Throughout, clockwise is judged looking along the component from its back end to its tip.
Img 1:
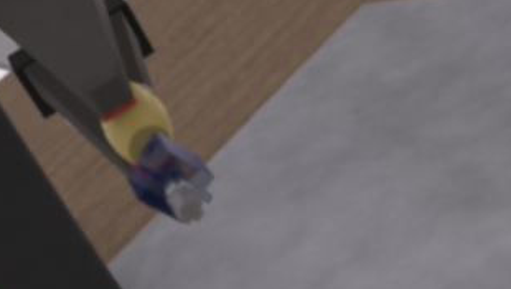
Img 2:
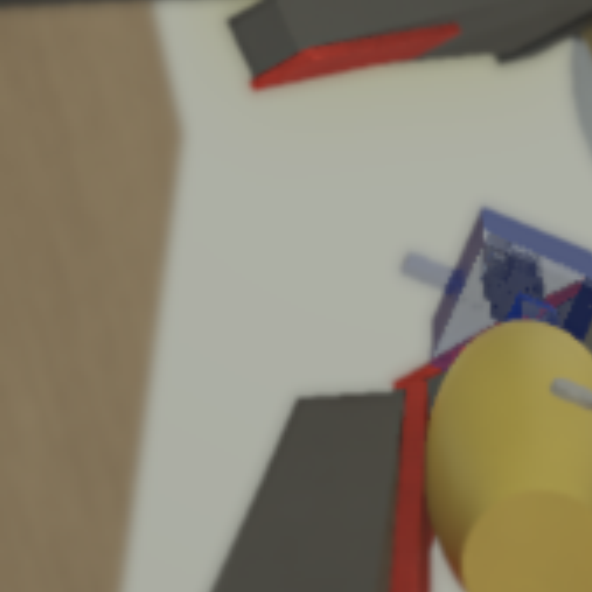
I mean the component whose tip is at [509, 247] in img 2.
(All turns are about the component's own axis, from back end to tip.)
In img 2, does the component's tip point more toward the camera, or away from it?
away
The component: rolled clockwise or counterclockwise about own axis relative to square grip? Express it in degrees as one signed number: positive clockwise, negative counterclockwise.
+27.4
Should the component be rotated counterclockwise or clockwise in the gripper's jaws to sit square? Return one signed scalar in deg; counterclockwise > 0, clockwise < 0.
+27.4
